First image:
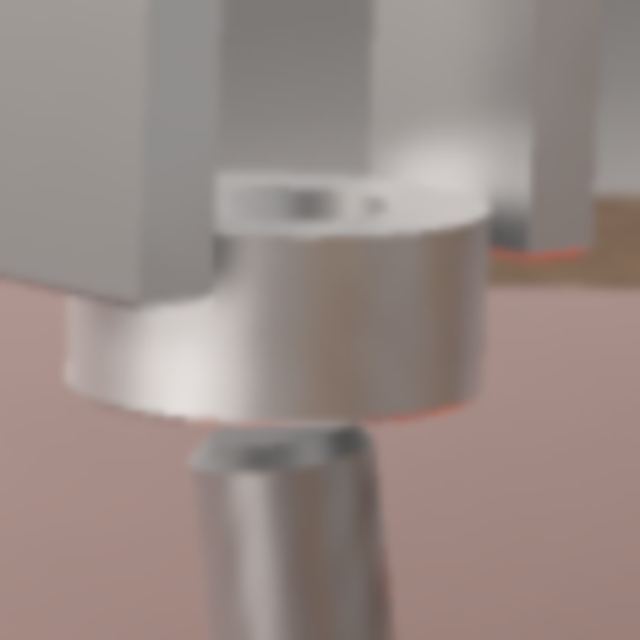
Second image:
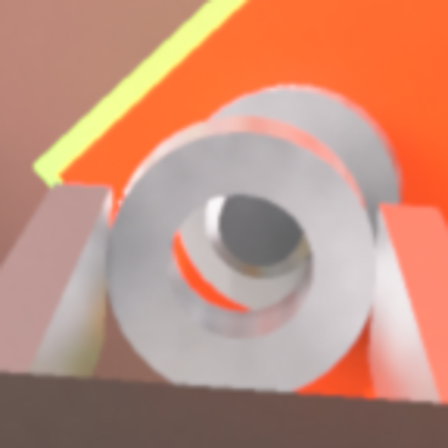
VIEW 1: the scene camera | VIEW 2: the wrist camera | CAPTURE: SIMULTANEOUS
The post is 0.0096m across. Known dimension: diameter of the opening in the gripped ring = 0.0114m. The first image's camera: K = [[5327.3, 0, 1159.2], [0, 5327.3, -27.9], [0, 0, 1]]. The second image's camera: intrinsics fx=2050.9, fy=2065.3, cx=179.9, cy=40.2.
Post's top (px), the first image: (279, 428)
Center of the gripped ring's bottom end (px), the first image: (276, 388)
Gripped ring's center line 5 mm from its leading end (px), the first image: (279, 292)
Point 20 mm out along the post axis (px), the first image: (236, 48)
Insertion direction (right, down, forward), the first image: [0.09, 0.99, 0.14]
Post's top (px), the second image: (260, 223)
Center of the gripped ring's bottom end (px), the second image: (242, 243)
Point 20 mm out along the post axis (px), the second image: (230, 249)
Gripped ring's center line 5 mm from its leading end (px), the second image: (241, 255)
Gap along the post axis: 3 mm
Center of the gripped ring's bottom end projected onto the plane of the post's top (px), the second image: (246, 240)
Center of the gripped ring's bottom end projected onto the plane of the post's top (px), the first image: (282, 436)
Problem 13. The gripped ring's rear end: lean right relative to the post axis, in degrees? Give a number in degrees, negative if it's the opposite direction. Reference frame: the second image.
6
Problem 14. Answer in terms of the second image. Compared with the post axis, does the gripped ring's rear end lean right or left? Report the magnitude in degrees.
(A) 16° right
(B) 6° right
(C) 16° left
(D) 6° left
B
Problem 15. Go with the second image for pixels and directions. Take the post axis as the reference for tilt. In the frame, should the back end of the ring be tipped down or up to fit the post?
up
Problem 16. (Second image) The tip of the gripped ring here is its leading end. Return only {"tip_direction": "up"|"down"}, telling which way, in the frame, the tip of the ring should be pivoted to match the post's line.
{"tip_direction": "down"}
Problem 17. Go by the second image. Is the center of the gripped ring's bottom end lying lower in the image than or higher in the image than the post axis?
Lower
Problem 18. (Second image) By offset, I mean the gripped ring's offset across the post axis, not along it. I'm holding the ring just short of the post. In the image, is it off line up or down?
down
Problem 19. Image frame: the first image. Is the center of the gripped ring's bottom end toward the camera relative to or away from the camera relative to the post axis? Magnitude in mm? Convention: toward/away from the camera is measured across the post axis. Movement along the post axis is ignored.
Toward, 2 mm
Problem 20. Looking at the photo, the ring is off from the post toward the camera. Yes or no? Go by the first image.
Yes
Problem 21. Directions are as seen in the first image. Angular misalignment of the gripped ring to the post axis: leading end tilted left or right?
Left
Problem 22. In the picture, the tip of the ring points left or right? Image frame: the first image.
left
